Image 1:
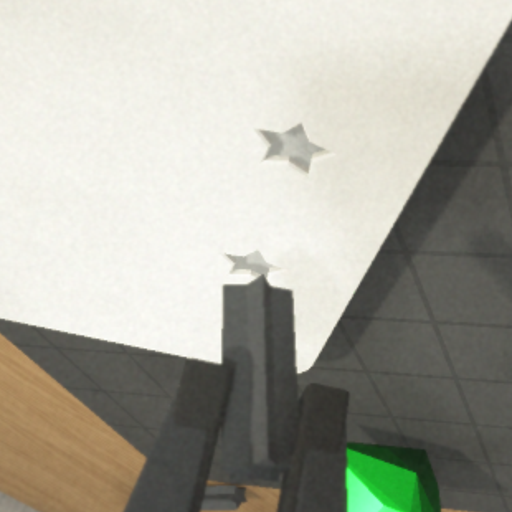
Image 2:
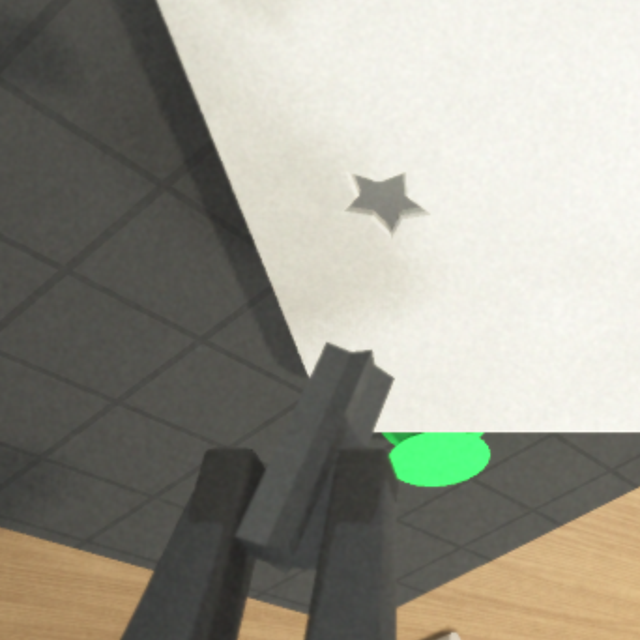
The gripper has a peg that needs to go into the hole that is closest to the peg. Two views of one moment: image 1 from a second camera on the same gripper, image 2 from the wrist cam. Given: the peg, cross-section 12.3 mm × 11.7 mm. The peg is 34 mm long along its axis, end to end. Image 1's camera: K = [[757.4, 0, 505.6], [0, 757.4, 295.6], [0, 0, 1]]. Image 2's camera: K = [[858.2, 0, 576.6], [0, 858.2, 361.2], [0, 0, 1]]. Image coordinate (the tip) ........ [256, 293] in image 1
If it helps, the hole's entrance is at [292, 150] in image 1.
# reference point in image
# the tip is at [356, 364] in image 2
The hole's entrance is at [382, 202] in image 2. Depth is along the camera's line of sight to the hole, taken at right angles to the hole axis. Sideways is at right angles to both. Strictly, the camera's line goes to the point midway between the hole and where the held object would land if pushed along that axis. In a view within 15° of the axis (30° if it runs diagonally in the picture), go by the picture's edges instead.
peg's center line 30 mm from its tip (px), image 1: [259, 450]
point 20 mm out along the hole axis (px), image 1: [274, 226]
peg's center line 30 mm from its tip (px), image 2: [283, 533]
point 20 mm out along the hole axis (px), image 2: [366, 280]
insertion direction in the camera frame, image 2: [0.00, -0.78, 0.62]
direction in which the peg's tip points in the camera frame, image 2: [0.20, -0.80, 0.57]
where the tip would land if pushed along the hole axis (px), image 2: [387, 211]
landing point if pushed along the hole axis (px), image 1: [291, 143]
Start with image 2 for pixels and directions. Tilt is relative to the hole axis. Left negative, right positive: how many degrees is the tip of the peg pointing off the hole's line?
10°
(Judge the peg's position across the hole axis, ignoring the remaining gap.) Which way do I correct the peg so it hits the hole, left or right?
left
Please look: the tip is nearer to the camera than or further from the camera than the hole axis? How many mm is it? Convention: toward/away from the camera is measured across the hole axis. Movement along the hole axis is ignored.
further, 1.7 mm
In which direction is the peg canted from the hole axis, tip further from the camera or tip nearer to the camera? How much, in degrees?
nearer, 6°
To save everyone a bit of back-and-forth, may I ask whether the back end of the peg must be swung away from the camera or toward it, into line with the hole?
Toward
